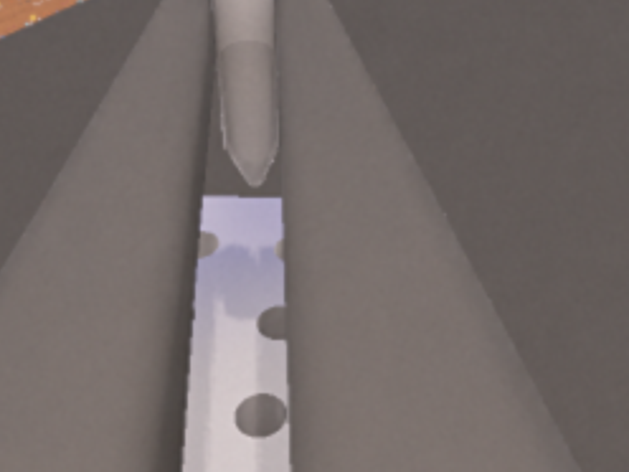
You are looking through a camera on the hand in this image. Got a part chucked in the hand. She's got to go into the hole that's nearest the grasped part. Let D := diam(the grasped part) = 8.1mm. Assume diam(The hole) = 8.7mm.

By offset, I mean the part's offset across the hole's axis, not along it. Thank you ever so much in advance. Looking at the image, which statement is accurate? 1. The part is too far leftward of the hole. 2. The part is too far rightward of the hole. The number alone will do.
2

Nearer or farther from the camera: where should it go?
nearer

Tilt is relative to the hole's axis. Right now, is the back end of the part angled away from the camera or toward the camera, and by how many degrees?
Toward the camera, 3 degrees

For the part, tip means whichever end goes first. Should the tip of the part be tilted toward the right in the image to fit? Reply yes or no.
yes

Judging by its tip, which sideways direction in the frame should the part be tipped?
Right

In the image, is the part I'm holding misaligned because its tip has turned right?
No
